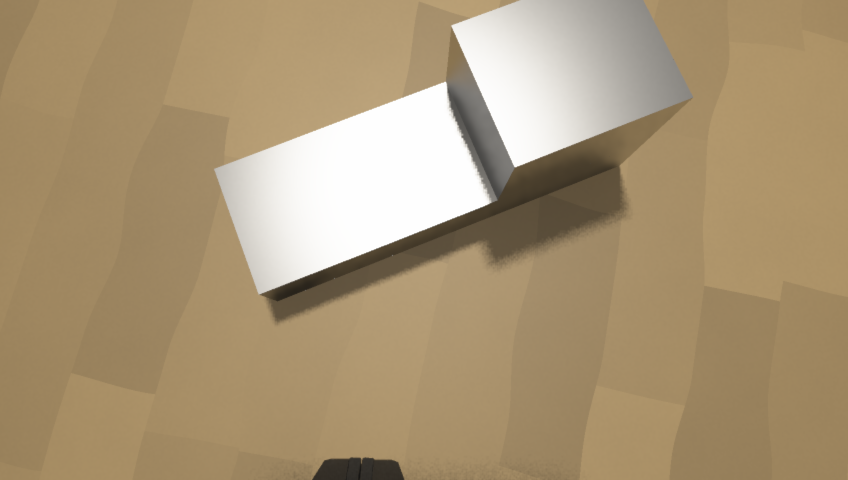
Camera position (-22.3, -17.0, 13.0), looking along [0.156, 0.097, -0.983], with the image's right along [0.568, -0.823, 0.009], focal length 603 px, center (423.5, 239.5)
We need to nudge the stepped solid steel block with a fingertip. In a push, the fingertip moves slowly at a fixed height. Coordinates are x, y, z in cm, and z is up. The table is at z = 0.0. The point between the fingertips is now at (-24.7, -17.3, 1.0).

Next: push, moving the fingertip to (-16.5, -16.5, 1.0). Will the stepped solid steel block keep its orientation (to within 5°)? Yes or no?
No
